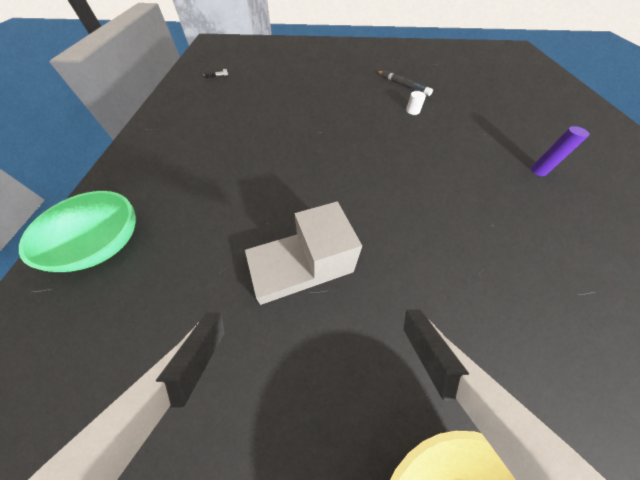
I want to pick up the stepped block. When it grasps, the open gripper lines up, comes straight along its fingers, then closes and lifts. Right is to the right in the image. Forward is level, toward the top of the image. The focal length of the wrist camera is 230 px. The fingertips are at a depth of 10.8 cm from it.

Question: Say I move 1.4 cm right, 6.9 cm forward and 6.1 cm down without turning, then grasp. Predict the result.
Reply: It's held firmly, and lifts cleanly.

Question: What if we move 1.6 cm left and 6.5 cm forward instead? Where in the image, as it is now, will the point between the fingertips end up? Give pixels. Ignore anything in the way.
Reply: (290, 213)

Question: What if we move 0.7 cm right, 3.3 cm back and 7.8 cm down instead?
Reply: (324, 399)

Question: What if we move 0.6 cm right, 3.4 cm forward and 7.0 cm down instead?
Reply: (322, 299)

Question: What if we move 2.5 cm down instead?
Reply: (314, 332)

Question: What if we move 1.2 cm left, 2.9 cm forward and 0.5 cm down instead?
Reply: (293, 269)

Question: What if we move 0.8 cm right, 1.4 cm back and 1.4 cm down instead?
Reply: (331, 357)
